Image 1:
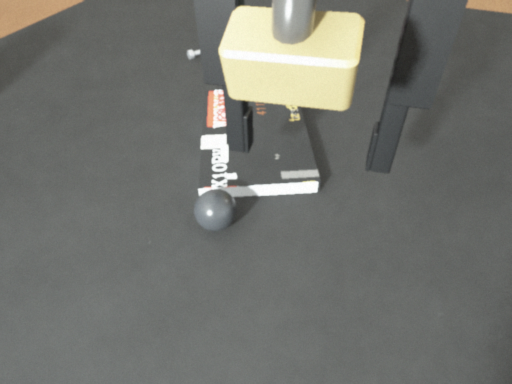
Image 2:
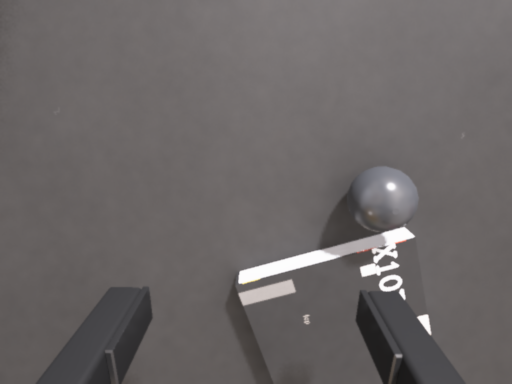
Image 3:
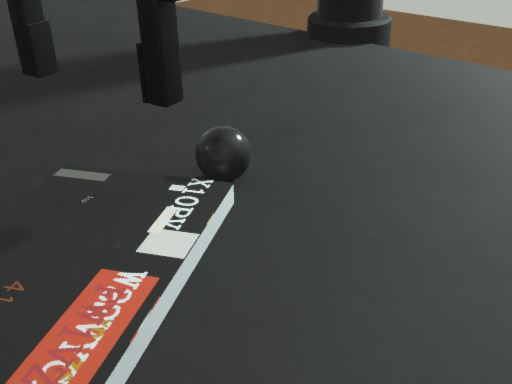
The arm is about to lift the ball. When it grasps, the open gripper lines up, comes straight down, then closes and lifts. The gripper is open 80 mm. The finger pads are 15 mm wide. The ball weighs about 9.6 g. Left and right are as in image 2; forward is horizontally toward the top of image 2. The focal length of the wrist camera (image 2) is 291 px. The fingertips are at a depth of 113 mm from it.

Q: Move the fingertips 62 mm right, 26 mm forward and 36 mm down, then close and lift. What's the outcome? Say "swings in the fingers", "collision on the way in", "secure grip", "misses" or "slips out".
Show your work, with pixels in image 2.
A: Open fingertips: [301, 207] and [468, 209]
Their height above the table: 18 mm
Way in: clear.
The fingers overlap it by 14 mm from their tips.
Width at the pads: 30 mm
Once gripped, the pads press on it about 10° from head-on.
Weight: about 9.6 g
Center of mass: [381, 199], 4 mm horizontally from the middle of where it's gripped
The pads can hold that.
Answer: secure grip

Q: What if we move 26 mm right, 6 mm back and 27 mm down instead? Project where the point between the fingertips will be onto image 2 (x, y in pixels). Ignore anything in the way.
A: [307, 276]

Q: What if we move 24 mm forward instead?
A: [254, 248]

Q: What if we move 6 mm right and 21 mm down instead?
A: [268, 272]

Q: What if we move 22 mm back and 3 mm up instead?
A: [254, 355]

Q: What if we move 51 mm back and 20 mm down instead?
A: [254, 360]
